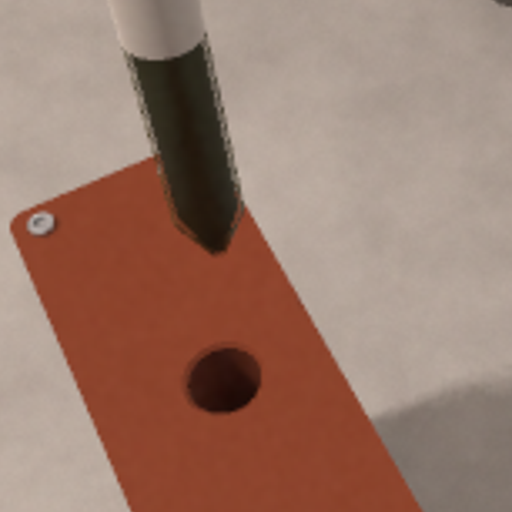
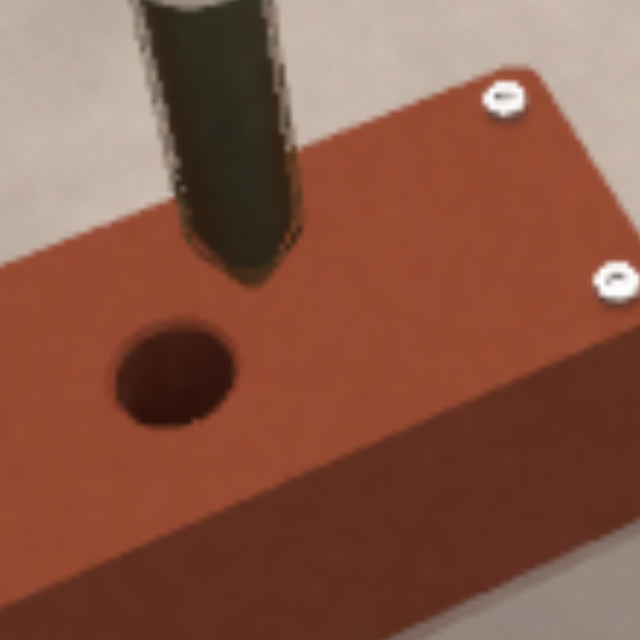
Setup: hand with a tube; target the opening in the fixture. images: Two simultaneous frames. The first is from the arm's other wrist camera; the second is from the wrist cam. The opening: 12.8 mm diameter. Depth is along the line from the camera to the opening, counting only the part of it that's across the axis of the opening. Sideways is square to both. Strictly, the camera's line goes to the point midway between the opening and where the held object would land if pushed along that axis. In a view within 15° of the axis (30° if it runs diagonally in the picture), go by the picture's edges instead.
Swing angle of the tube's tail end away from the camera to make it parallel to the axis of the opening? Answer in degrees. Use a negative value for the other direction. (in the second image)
3
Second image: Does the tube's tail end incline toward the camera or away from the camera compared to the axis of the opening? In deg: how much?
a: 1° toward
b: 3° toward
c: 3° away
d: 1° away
b
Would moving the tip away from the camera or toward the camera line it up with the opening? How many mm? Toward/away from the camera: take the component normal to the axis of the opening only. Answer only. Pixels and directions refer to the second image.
away, 6.8 mm
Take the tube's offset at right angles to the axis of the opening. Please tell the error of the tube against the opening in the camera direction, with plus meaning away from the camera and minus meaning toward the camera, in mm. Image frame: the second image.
-6.8 mm
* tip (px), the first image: (218, 250)
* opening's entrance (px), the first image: (224, 378)
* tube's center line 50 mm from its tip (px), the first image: (160, 20)
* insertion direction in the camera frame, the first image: [-0.01, 0.59, 0.81]
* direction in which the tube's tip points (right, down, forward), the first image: [-0.02, 0.66, 0.75]
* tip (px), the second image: (254, 277)
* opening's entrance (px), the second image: (173, 373)
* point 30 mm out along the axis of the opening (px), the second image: (104, 209)
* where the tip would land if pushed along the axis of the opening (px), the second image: (290, 386)
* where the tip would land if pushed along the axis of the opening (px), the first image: (240, 314)
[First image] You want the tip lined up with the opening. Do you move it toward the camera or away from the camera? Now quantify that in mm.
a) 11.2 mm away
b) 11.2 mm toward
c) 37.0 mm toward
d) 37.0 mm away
b
